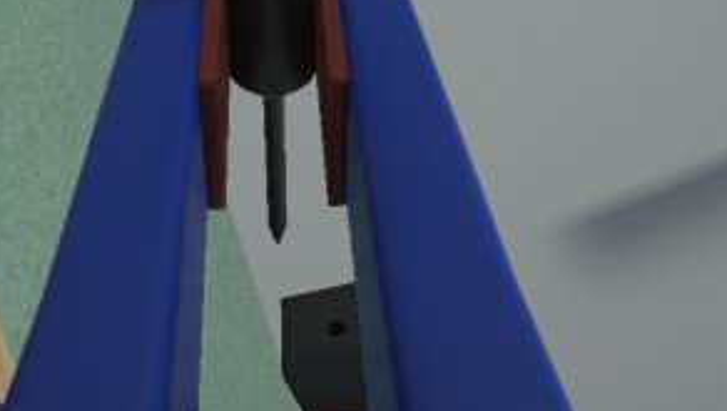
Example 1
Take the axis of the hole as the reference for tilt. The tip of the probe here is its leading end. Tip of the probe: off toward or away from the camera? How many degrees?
Away, 7°
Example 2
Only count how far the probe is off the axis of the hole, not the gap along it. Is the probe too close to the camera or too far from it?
Too far
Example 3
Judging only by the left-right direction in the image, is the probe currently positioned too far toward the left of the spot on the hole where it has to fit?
Yes
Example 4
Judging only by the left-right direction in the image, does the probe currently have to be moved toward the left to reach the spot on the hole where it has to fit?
No
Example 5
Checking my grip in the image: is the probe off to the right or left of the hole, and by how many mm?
Left, 2.1 mm
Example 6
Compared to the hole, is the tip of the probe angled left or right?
Left.
